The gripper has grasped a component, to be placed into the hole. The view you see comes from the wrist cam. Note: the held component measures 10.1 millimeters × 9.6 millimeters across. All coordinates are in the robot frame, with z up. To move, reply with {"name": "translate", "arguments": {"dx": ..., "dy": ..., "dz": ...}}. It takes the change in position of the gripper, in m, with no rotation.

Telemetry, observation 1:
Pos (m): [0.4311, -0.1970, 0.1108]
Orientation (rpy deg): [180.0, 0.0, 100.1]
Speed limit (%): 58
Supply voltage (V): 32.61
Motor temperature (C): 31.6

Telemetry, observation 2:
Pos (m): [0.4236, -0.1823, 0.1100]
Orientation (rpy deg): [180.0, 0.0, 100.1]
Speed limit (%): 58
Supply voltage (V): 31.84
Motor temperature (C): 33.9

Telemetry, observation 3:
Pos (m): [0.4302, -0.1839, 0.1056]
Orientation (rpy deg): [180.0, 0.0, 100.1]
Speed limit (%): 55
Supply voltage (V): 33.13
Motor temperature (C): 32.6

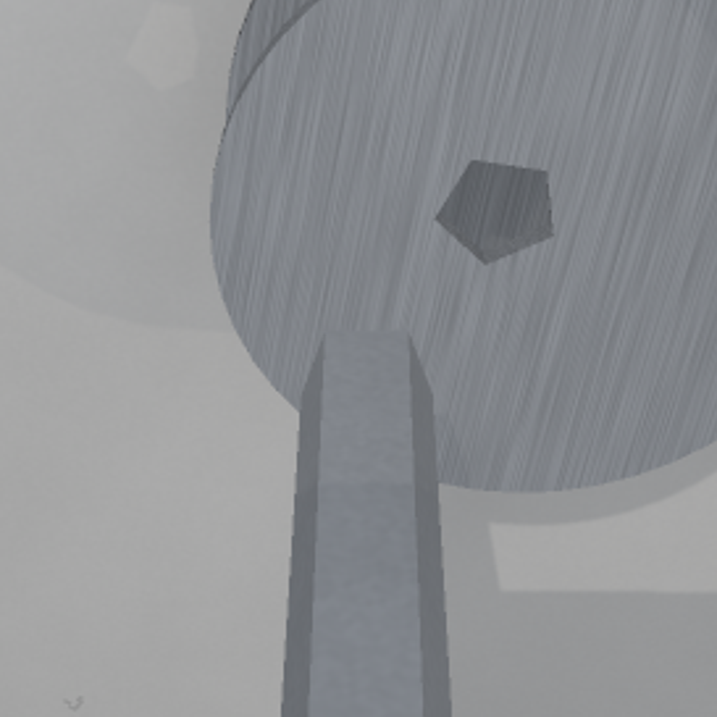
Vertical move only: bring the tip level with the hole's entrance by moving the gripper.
{"name": "translate", "arguments": {"dx": 0.0000, "dy": 0.0000, "dz": -0.0288}}
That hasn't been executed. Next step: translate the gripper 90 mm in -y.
{"name": "translate", "arguments": {"dx": 0.0000, "dy": -0.0900, "dz": 0.0000}}
